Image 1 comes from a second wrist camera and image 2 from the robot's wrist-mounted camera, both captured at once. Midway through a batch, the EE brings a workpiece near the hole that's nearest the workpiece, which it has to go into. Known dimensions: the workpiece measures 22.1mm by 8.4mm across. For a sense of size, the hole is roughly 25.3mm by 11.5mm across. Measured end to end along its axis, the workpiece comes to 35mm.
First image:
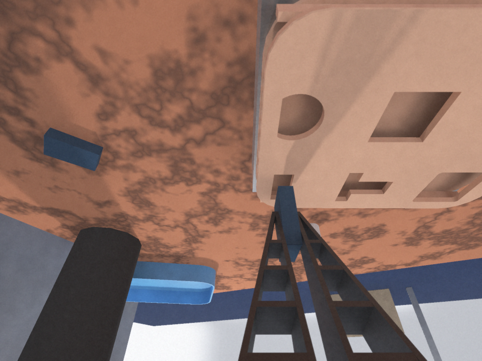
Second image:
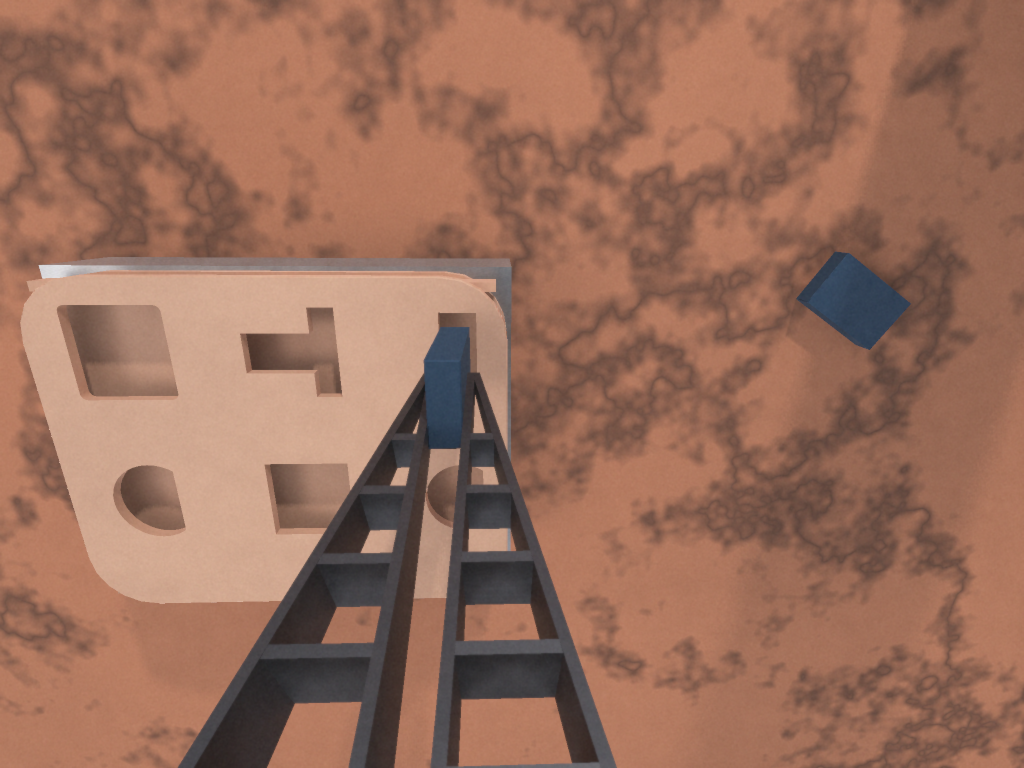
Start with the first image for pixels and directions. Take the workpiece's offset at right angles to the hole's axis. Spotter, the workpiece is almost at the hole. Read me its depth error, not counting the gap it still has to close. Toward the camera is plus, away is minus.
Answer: +1.1 mm
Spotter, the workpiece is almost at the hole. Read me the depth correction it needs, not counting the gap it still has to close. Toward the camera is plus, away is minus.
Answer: -1.1 mm
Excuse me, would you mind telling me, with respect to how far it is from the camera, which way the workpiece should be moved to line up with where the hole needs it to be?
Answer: Farther from the camera
